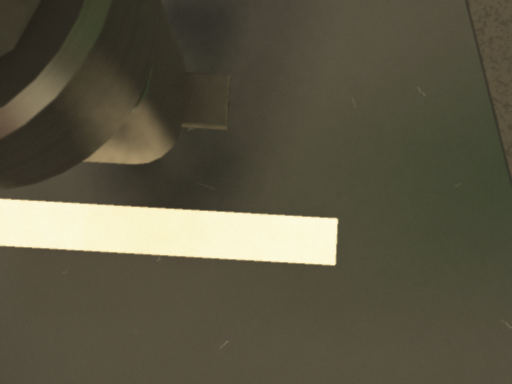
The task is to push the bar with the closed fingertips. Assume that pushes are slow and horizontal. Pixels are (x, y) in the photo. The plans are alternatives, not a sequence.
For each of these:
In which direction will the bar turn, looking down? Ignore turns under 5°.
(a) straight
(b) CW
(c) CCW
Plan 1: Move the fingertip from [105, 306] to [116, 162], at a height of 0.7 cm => b
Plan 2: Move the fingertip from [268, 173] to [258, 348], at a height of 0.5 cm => b
